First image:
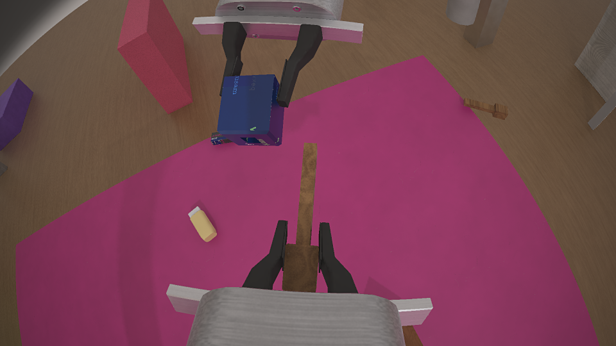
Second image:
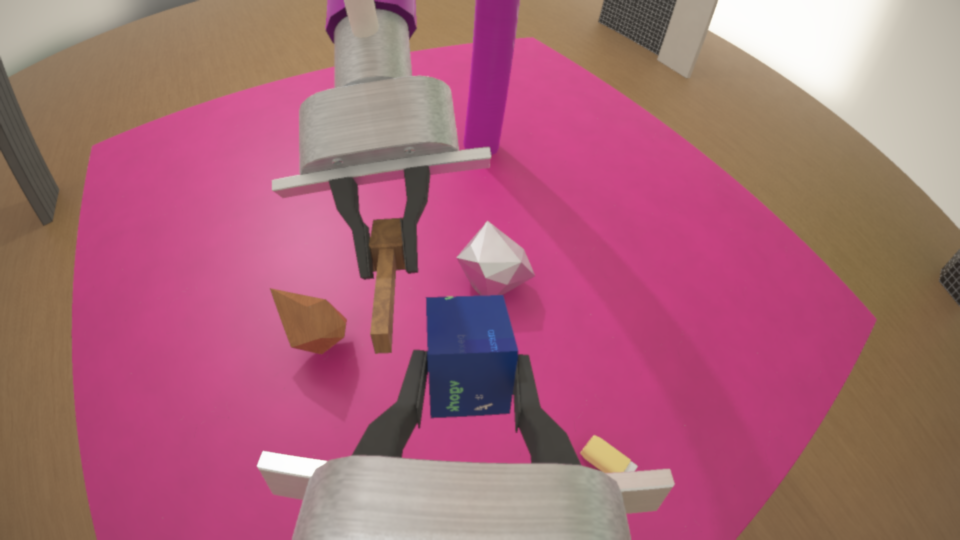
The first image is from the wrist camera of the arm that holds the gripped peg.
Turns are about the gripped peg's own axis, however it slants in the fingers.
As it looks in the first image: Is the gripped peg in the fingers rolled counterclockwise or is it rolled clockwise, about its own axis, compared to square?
Counterclockwise
